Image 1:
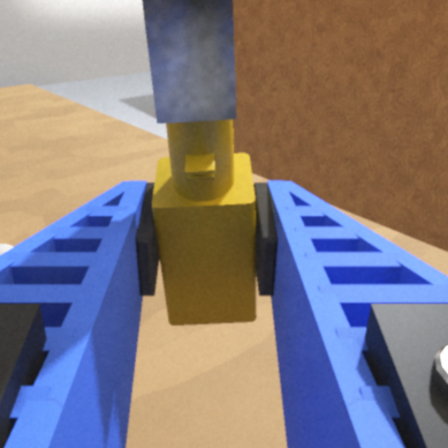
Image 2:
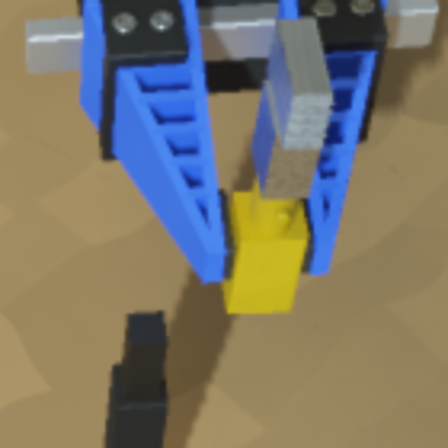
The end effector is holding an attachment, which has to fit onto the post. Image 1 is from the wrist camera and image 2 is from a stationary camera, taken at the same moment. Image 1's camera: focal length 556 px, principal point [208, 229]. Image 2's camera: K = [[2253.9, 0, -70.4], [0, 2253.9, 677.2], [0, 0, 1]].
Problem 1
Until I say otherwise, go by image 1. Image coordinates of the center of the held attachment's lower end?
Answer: [212, 294]
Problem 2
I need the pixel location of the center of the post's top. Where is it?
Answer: [338, 348]
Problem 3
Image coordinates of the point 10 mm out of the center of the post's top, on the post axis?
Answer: [344, 300]
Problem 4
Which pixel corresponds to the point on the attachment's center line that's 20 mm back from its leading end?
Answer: [204, 193]
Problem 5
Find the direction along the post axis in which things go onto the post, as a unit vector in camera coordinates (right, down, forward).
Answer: [0.00, 0.90, 0.43]
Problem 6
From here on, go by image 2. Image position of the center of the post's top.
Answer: [147, 328]
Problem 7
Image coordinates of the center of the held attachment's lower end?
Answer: [254, 289]
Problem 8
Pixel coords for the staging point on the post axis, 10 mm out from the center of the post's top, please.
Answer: [150, 304]
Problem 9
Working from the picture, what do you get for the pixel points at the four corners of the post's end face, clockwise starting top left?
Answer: [127, 313], [164, 310], [168, 343], [130, 345]
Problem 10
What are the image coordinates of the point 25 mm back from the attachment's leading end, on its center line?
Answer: [272, 207]
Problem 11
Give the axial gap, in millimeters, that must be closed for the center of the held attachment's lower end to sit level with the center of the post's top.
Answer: 12 mm
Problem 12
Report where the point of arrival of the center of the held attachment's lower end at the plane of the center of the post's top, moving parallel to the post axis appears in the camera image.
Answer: [249, 317]
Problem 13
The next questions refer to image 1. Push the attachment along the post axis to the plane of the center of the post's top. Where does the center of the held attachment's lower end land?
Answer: [211, 351]
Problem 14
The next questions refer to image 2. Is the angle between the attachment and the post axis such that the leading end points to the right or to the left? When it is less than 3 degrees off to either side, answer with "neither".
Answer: neither
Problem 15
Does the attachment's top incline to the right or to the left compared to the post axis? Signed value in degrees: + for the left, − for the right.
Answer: -1
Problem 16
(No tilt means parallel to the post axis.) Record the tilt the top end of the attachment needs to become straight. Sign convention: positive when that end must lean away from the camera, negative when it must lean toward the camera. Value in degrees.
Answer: -11°
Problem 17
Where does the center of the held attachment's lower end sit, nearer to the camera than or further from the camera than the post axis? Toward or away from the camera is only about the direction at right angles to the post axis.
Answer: Further
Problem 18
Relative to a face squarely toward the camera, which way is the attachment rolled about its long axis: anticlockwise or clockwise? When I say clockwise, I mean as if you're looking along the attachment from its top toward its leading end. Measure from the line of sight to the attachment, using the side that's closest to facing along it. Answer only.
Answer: Anticlockwise
